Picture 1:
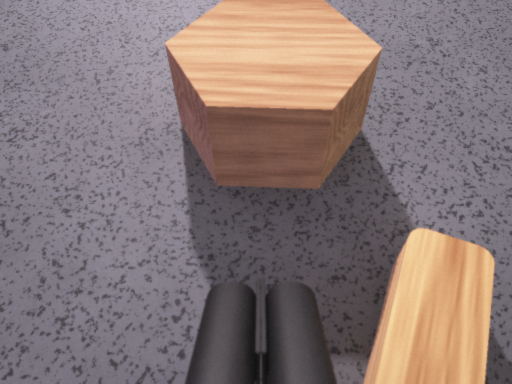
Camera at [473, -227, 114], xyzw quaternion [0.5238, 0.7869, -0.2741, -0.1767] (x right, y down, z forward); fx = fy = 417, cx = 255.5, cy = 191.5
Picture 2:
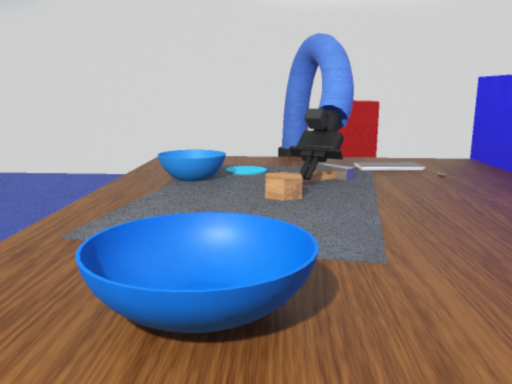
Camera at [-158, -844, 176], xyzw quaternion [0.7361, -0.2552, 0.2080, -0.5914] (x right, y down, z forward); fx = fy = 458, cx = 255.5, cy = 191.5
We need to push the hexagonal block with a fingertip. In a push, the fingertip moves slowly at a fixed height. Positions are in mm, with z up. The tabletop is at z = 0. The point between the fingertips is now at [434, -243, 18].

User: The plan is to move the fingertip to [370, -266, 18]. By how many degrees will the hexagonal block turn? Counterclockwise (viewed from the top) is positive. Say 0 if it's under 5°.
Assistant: 0

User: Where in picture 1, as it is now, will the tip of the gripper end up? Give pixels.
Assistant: [269, 111]

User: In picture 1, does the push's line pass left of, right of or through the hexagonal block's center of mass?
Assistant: Through it

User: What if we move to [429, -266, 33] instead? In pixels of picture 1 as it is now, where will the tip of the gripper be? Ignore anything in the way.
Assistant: [178, 216]
